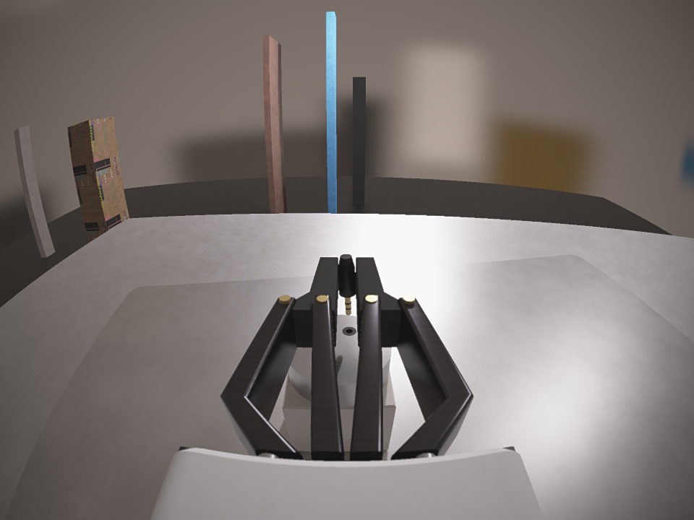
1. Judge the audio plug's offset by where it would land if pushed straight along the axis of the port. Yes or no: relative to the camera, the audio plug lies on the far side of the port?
Yes
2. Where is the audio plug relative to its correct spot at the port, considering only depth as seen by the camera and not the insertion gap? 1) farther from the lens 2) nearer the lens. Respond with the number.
1
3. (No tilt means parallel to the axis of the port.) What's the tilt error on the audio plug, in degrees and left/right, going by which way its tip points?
2° right
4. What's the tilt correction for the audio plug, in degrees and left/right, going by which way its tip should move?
2° left
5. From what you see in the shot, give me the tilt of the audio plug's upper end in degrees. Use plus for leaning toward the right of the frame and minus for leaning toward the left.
-2°
